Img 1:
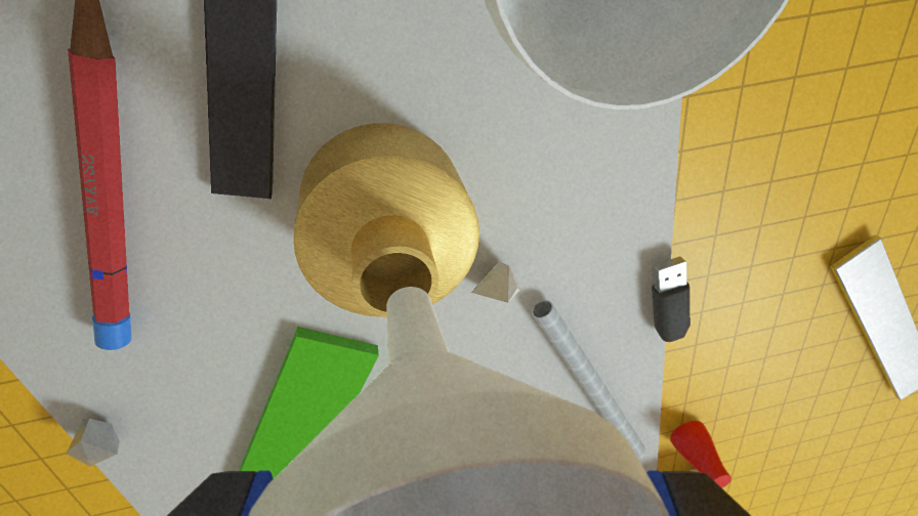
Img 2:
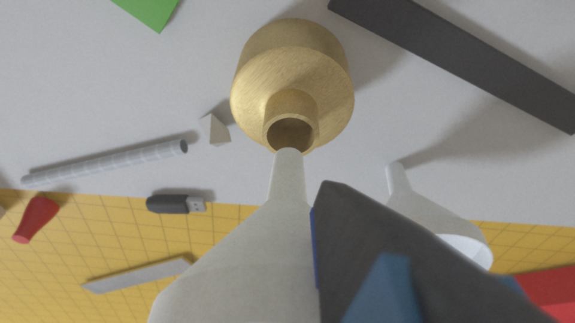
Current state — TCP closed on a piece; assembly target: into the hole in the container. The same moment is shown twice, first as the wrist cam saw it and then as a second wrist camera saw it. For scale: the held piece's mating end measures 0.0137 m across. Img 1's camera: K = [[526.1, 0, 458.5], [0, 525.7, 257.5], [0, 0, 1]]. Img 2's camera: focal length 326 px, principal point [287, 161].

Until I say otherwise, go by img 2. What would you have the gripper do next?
Move the piece 2 mm towards the camera. Then push it straight in.
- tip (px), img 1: [408, 305]
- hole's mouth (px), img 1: [396, 283]
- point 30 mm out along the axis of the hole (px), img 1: [409, 361]
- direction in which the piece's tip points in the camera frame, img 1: [-0.19, -0.52, 0.83]
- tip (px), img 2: [288, 158]
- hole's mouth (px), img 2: [290, 137]
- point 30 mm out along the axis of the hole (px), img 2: [288, 196]
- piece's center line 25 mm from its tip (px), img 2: [286, 211]
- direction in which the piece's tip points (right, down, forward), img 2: [0.03, -0.69, 0.72]
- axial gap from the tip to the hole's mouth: 10 mm
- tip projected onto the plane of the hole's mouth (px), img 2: [289, 141]
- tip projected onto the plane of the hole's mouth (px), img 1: [404, 282]
